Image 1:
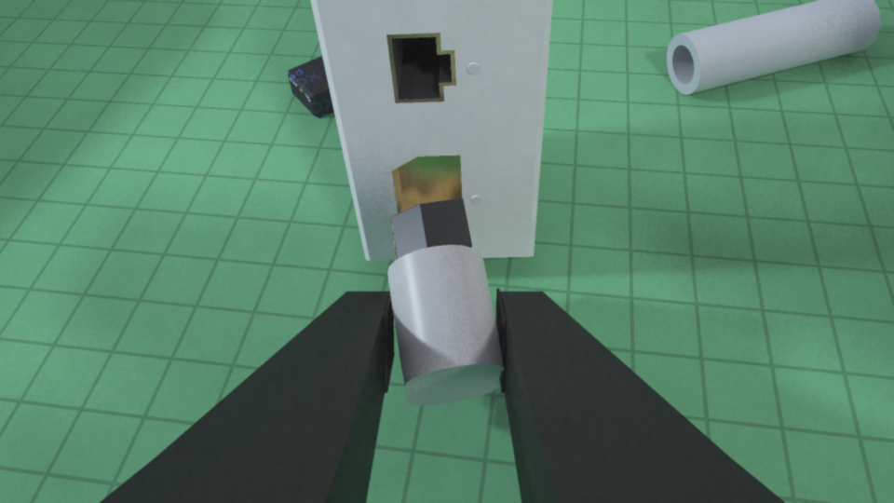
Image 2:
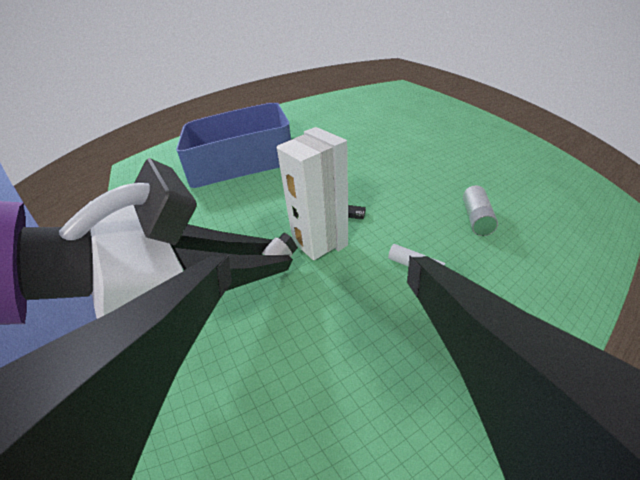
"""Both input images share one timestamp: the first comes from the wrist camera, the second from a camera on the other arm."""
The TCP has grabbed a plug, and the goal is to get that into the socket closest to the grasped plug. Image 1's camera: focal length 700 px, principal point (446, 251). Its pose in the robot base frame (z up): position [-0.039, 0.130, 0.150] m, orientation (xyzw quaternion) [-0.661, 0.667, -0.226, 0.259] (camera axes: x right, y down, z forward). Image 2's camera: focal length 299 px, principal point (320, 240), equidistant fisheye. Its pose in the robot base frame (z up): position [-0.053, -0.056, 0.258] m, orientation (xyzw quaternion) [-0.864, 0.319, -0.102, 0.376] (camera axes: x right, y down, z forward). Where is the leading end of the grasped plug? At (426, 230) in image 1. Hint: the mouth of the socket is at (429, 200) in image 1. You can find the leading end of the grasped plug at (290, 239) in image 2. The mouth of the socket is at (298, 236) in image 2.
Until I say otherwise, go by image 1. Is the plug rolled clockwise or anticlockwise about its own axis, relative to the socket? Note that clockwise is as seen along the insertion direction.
Clockwise
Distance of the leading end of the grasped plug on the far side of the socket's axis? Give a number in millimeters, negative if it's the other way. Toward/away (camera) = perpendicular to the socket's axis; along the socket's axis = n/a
-2.2
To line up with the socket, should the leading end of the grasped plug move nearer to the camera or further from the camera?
Further
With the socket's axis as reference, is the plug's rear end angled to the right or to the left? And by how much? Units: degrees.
Right, 11 deg
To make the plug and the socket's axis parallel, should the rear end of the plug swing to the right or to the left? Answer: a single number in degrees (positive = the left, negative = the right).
11
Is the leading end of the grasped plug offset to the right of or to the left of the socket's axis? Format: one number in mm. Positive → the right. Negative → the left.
-0.2
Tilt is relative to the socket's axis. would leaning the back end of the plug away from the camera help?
no
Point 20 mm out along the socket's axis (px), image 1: (426, 278)
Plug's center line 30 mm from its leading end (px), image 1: (453, 385)
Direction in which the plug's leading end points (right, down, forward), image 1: [-0.16, -0.91, 0.39]
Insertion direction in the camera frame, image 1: [0.01, -0.76, 0.64]
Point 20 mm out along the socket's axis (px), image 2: (282, 245)
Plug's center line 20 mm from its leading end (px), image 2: (277, 254)
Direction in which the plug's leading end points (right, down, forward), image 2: [0.61, -0.74, 0.28]
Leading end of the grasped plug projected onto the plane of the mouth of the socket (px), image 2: (298, 234)
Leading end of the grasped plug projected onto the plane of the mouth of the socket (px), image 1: (428, 192)
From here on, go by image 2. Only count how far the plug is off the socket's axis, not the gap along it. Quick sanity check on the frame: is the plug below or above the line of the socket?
Above
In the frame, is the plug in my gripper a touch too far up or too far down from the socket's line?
up
